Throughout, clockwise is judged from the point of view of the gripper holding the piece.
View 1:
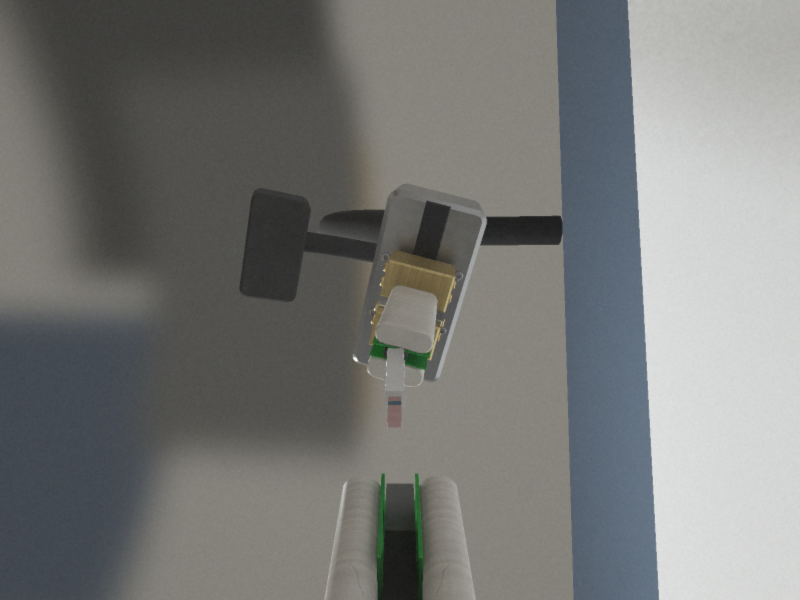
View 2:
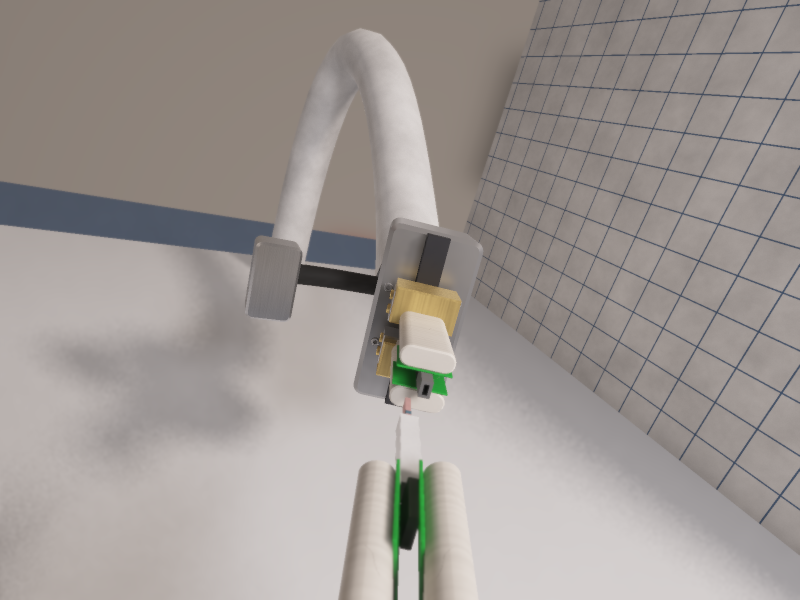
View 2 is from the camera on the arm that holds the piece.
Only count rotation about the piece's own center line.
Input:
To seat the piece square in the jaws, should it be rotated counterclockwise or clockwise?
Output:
counterclockwise
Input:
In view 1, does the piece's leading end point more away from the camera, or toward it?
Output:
toward
